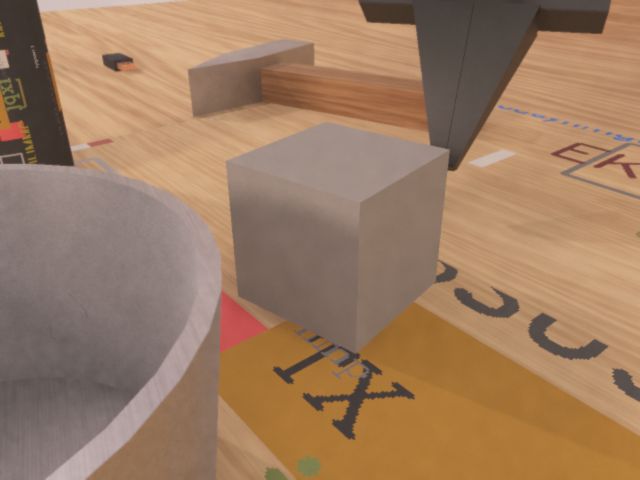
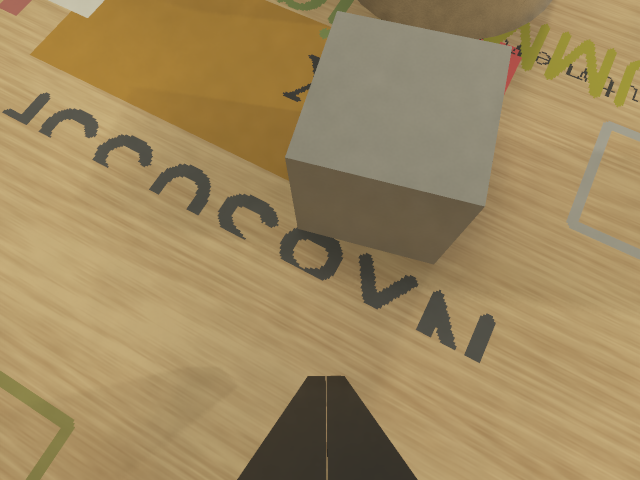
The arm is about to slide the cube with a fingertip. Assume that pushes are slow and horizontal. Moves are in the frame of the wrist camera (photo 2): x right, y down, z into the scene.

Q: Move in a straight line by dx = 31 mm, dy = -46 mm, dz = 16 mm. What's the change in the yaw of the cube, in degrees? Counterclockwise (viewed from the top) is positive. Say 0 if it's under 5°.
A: 15

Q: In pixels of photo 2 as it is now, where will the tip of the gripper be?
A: [428, 212]

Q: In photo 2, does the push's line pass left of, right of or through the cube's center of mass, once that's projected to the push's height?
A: Right of it

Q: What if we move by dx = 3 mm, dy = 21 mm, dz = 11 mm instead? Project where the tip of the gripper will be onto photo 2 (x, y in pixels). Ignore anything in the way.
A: [337, 446]

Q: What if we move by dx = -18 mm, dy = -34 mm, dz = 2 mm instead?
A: [257, 254]

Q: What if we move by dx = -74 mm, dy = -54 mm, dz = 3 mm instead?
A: [53, 181]

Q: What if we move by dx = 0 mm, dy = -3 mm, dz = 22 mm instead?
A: [325, 352]

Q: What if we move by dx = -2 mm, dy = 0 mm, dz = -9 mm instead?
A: [317, 397]
